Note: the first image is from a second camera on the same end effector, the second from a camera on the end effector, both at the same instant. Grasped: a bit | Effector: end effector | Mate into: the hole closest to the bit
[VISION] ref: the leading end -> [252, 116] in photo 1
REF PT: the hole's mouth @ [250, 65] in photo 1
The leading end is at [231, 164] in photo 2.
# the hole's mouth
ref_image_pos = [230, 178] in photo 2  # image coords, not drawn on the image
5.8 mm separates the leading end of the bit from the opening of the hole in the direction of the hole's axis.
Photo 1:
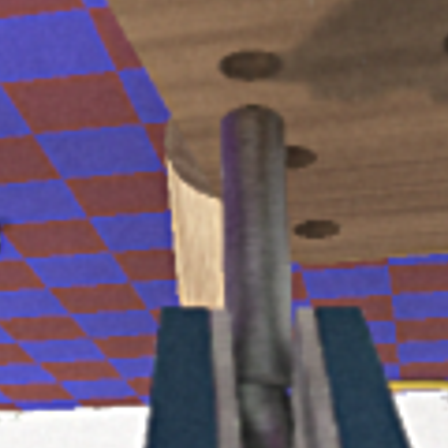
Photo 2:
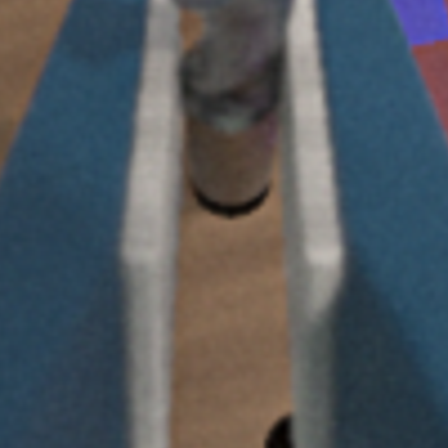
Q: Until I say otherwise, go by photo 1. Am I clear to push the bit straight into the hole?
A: Yes. It's lined up and straight, so slide it straight in.
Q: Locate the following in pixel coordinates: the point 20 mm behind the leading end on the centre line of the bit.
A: [257, 308]
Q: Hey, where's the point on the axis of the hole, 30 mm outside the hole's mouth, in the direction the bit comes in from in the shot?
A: [258, 351]
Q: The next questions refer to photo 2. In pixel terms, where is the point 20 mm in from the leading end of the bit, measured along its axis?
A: [231, 106]
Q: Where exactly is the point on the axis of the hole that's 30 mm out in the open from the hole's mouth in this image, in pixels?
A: [232, 89]
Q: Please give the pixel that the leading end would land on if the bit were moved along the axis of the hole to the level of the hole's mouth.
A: [231, 178]
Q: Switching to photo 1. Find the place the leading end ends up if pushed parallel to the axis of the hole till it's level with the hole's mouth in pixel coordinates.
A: [250, 65]
